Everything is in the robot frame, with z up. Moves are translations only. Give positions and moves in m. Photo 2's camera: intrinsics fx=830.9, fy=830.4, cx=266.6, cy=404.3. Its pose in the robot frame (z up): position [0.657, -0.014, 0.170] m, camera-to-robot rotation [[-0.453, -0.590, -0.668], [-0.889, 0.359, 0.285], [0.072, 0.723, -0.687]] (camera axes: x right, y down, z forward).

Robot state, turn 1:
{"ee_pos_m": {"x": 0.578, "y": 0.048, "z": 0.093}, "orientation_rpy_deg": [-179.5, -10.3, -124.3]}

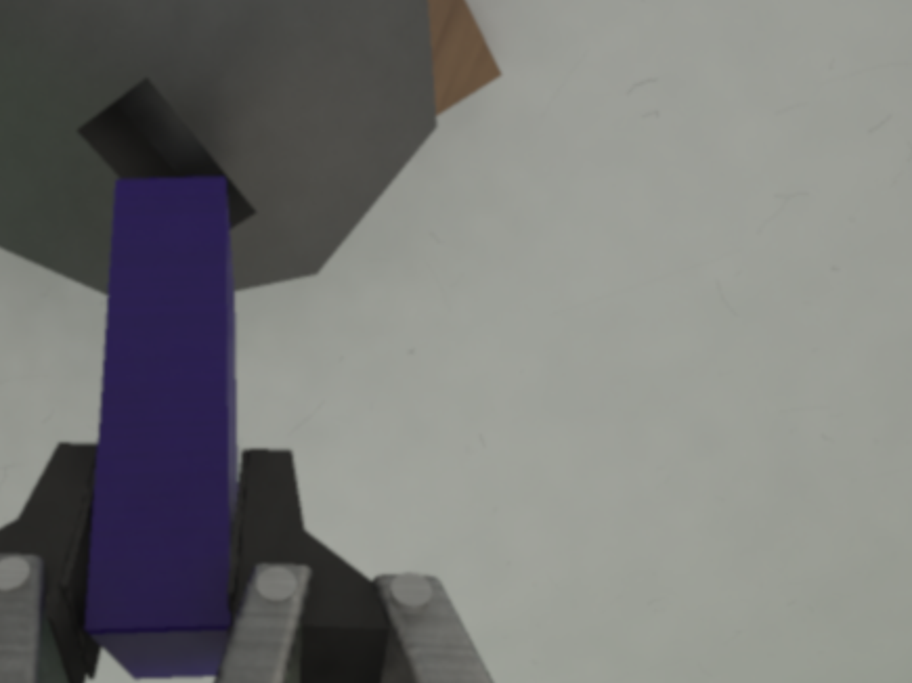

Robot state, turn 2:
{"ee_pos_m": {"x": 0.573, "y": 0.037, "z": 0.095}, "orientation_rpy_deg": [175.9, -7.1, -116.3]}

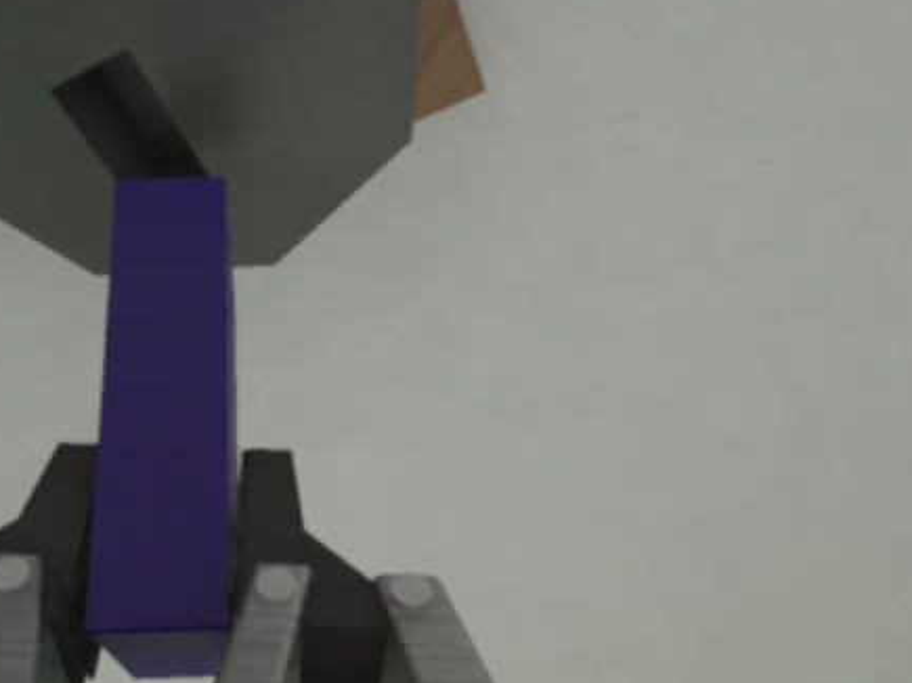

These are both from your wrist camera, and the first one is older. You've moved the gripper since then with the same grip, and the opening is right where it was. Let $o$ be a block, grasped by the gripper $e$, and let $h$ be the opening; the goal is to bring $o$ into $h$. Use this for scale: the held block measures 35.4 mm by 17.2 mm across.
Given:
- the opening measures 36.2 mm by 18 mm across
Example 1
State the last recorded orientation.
[175.9, -7.1, -116.3]

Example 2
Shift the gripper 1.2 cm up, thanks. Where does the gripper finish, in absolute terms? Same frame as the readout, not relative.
{"x": 0.573, "y": 0.037, "z": 0.107}

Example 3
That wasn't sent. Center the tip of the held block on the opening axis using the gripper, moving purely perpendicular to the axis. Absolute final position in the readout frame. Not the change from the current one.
{"x": 0.578, "y": 0.046, "z": 0.094}

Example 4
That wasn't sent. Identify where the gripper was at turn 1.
{"x": 0.578, "y": 0.048, "z": 0.093}

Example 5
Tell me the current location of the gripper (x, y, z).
{"x": 0.573, "y": 0.037, "z": 0.095}
